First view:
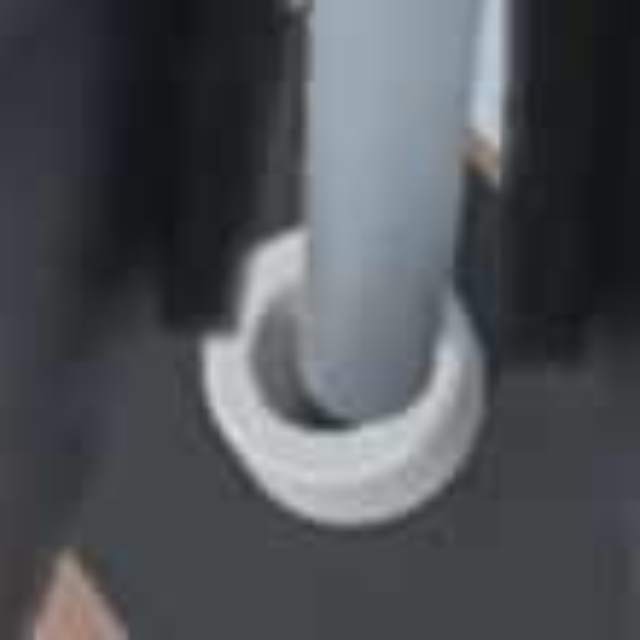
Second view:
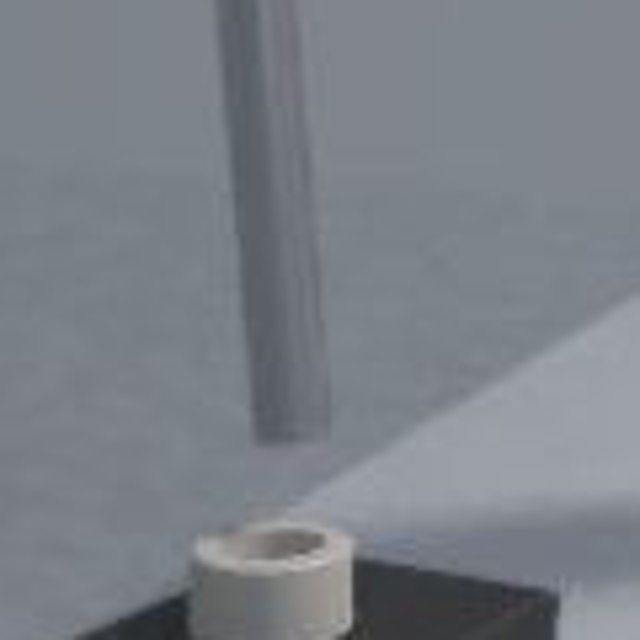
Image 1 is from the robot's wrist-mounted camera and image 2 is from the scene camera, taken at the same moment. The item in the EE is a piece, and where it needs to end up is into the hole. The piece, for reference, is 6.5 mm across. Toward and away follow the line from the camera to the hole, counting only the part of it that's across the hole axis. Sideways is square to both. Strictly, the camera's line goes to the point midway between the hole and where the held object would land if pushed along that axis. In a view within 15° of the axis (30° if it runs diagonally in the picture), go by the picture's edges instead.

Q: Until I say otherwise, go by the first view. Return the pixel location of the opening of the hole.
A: (332, 346)

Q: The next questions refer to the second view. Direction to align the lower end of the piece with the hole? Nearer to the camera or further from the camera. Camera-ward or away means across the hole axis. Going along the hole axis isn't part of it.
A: nearer

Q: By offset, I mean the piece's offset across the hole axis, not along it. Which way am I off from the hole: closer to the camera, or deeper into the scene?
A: Deeper into the scene.

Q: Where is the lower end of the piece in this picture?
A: (295, 440)

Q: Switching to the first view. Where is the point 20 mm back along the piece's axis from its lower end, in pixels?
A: (383, 186)

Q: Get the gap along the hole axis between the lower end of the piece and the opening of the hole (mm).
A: 7 mm

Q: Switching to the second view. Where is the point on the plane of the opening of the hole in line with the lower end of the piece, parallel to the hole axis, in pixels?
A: (295, 528)

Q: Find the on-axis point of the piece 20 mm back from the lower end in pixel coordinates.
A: (273, 198)

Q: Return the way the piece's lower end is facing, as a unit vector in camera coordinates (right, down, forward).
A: [0.09, 1.00, -0.02]

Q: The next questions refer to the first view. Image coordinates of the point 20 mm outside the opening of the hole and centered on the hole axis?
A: (250, 200)

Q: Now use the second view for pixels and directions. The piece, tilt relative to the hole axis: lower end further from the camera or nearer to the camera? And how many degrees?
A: nearer, 11°

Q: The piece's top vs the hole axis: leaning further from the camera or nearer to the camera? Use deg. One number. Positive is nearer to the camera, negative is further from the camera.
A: -11

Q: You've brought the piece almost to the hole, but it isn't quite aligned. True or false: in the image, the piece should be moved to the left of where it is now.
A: True

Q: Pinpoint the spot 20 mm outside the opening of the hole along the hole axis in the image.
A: (270, 301)

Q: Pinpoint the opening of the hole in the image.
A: (271, 543)

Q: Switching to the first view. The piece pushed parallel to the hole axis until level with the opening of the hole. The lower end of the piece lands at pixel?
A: (395, 404)

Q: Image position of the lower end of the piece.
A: (369, 354)
